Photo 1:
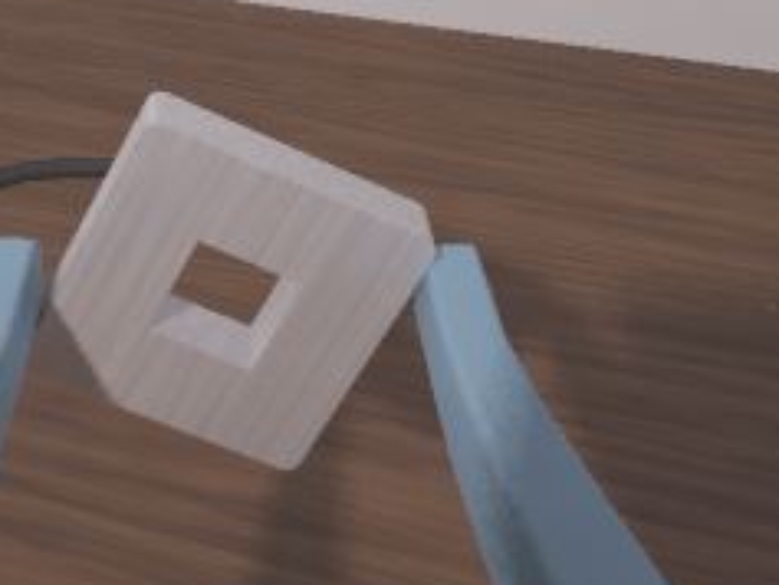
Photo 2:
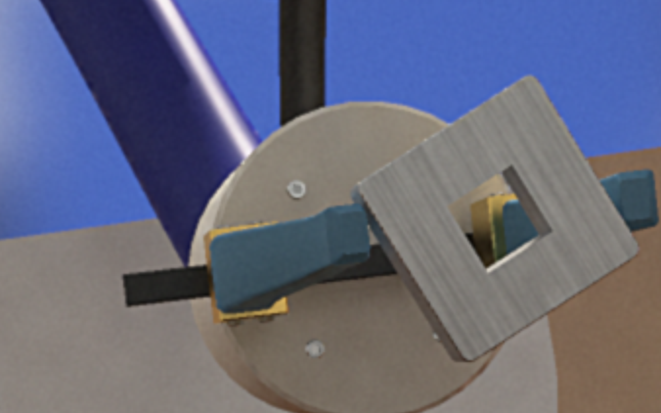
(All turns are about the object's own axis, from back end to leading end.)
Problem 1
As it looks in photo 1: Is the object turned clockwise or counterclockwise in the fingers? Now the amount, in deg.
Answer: clockwise, 26°

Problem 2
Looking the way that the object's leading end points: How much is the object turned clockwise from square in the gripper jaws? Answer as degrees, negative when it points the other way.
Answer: 26

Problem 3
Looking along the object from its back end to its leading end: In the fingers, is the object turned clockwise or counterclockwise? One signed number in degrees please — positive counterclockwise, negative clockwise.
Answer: -26
